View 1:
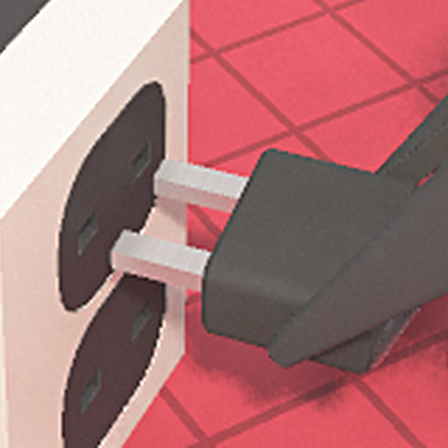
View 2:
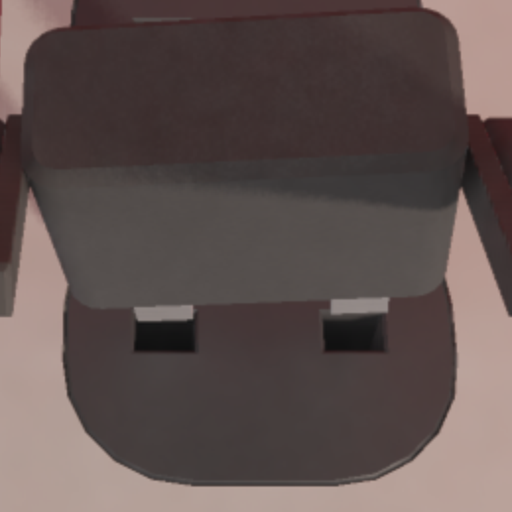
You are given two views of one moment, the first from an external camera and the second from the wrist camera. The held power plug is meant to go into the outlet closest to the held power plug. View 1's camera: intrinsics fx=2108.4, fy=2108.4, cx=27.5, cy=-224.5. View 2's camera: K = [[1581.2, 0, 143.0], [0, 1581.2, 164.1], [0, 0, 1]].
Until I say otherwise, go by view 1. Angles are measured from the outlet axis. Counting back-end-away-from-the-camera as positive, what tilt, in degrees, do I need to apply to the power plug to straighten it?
-4 degrees
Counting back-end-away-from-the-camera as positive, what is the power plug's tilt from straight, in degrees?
4 degrees
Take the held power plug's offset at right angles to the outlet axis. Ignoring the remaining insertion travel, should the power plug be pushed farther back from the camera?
No.
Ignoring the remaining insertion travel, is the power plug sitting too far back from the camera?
Yes.
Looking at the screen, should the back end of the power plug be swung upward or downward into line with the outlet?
downward
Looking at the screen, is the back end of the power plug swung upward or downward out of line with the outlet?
upward
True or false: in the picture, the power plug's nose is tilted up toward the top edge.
False
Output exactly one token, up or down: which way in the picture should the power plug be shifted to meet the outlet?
up
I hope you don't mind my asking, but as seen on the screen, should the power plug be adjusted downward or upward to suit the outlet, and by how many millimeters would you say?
Upward, 1.4 mm
